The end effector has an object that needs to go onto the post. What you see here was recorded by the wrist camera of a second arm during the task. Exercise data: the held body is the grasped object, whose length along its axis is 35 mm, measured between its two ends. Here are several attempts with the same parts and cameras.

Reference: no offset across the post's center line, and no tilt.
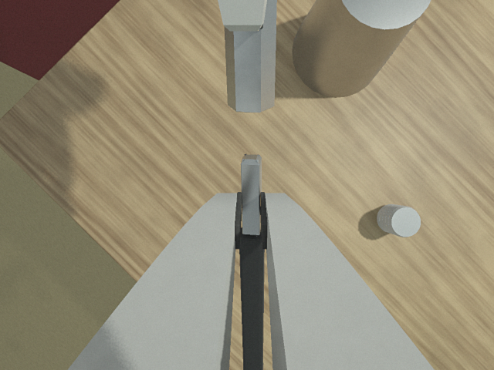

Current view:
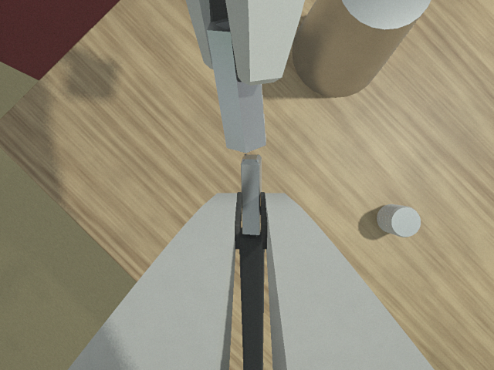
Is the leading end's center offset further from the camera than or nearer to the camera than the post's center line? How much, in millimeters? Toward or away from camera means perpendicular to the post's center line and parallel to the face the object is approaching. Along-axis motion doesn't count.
Further, 0.4 mm
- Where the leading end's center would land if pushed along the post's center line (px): (246, 156)

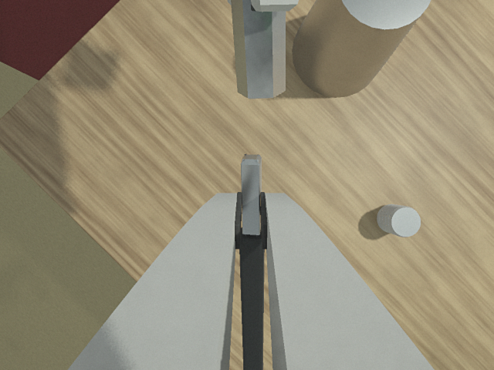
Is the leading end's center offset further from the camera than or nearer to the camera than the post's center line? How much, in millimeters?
Nearer, 0.2 mm
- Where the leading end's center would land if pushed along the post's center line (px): (261, 157)

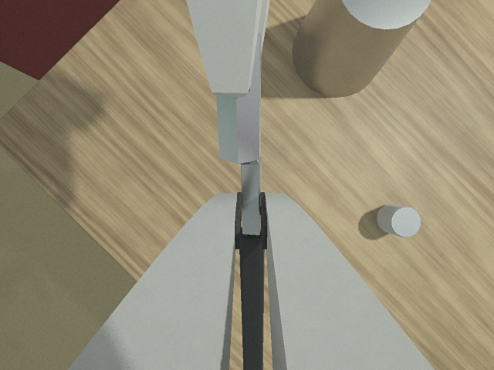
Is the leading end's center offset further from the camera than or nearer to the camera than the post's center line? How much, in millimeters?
Nearer, 2.0 mm
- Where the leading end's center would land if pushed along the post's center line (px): (240, 159)

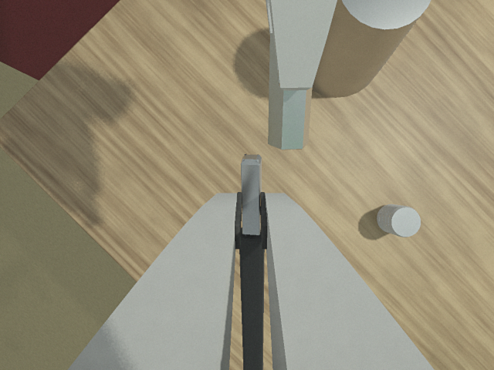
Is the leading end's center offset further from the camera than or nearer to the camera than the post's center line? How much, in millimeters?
Further, 9.1 mm
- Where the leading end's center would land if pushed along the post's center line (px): (288, 146)

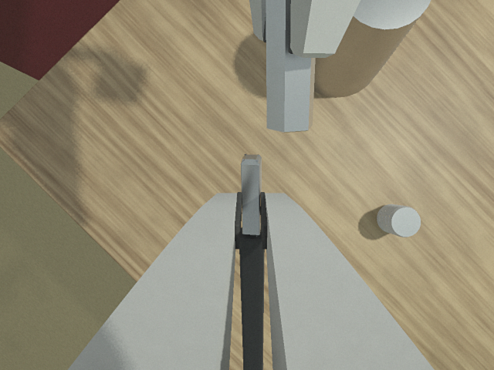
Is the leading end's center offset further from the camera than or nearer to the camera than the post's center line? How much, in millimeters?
Nearer, 3.4 mm
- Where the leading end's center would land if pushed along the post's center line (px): (288, 161)

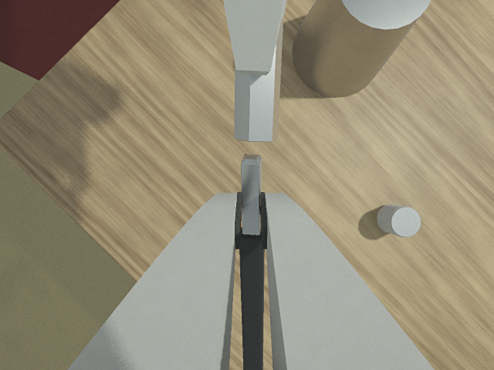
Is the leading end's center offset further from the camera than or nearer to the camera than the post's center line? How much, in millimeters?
Nearer, 0.1 mm
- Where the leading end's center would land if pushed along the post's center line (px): (256, 157)

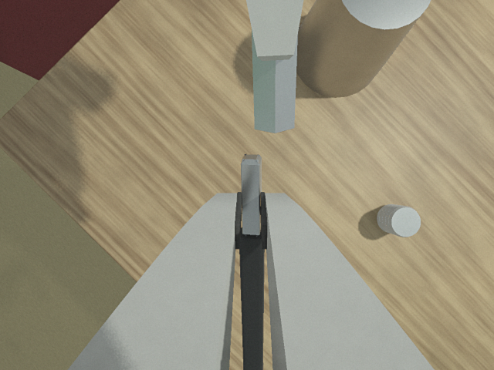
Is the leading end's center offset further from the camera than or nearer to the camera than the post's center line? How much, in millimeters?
Further, 2.8 mm
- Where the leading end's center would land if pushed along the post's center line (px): (273, 153)
